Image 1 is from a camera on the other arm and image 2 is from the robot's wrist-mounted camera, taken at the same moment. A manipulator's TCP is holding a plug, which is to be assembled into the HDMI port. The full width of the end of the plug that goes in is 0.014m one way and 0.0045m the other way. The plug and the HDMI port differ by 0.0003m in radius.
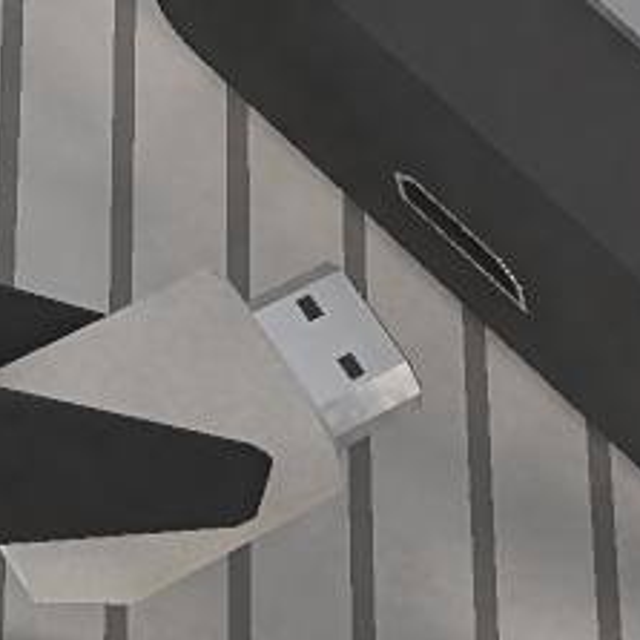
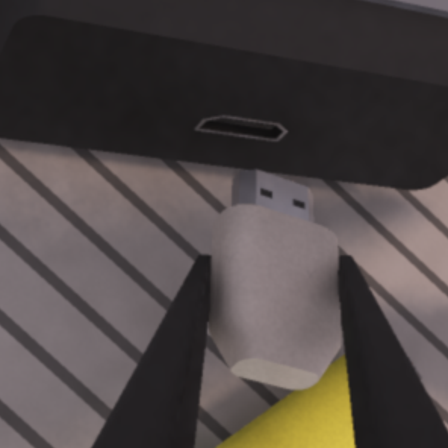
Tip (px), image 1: [377, 327]
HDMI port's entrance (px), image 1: [458, 235]
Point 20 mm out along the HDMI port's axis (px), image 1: [279, 385]
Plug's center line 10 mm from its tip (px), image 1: [269, 382]
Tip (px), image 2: [275, 183]
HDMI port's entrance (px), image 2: [243, 127]
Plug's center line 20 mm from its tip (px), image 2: [275, 289]
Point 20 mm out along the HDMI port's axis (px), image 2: [251, 237]
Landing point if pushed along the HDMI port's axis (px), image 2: [270, 121]
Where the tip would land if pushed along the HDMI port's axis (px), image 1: [480, 239]
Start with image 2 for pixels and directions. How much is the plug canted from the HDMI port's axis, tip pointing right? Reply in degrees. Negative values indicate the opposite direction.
+4
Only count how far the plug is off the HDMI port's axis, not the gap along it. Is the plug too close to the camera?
Yes.
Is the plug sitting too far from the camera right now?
No
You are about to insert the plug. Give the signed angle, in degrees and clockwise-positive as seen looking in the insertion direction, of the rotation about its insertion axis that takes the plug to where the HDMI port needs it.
-4°
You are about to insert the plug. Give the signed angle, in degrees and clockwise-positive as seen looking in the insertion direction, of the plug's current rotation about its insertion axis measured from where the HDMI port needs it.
+4°
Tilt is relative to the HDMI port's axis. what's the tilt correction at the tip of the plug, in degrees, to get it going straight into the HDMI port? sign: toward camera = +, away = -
+12°
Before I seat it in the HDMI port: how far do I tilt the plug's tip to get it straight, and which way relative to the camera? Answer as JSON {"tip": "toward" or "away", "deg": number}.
{"tip": "toward", "deg": 12}
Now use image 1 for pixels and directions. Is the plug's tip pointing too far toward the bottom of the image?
Yes
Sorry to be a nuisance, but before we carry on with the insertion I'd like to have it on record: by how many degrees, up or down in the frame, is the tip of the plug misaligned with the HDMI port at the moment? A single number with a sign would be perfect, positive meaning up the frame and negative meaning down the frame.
-12°
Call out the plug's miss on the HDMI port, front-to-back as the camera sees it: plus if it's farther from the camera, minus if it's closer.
-4.6 mm
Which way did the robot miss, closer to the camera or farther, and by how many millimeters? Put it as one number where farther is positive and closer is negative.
-4.6 mm
